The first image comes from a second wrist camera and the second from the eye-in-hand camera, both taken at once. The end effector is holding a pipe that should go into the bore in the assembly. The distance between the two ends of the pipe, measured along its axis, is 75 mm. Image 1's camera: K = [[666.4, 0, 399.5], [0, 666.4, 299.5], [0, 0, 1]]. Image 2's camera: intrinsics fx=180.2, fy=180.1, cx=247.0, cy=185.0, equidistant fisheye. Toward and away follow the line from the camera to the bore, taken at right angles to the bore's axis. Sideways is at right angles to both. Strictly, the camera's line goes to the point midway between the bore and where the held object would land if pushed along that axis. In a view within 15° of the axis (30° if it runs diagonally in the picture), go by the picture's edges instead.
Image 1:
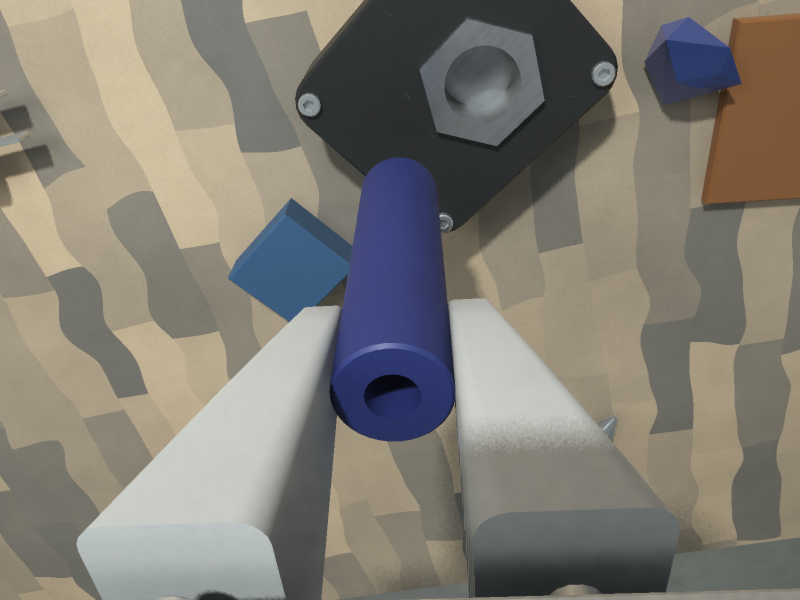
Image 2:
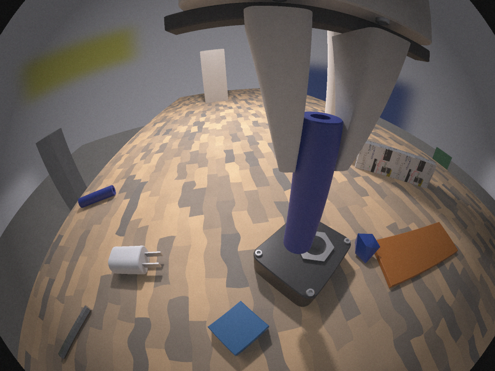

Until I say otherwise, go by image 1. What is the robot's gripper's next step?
Move the pipe 24.0 mm right and 14.4 mm toward the camera. Then push it straight in.
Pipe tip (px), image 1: (399, 193)
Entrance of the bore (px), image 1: (482, 85)
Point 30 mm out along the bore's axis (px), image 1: (494, 119)
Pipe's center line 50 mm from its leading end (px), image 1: (395, 303)
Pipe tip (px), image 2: (297, 241)
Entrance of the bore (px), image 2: (314, 244)
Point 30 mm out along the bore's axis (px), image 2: (323, 220)
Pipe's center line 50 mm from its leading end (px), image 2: (312, 172)
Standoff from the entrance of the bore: 30.3 mm
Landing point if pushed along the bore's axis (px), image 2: (291, 265)
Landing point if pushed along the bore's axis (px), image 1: (401, 151)

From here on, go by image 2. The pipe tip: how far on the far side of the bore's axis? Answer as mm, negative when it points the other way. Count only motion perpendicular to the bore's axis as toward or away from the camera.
-25.1

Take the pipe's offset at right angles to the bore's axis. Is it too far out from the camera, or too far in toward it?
Too far in toward the camera, 25.1 mm.
